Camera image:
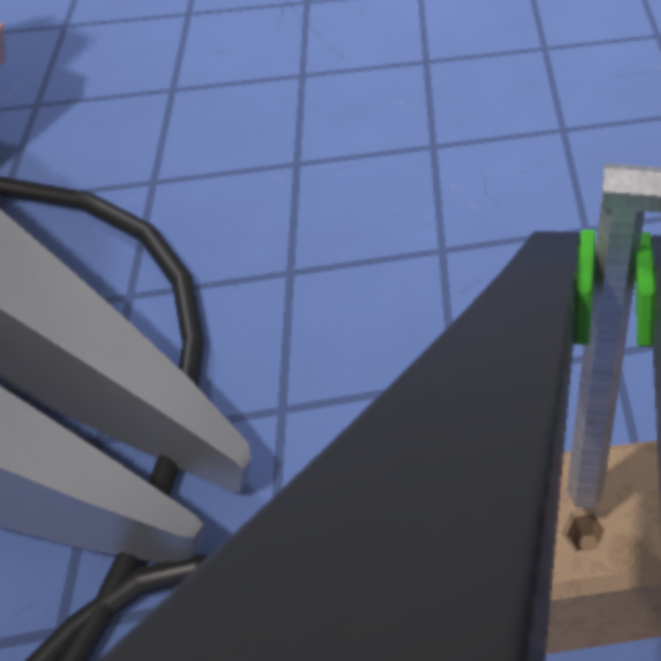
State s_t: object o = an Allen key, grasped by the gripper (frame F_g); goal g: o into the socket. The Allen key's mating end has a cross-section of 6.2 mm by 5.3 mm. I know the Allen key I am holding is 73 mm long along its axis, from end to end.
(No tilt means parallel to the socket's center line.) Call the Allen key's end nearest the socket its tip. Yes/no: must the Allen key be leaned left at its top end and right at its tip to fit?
yes
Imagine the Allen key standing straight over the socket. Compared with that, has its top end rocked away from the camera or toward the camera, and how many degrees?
Away from the camera, 2 degrees.
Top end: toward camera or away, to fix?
toward
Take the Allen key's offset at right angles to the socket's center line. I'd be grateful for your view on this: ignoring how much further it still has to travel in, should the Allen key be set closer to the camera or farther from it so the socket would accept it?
closer
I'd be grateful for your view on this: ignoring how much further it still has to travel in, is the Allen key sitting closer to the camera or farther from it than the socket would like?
farther
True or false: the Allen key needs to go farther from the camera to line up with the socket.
False
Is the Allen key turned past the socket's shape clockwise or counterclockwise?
clockwise
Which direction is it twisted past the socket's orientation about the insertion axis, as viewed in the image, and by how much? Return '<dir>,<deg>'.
clockwise,9
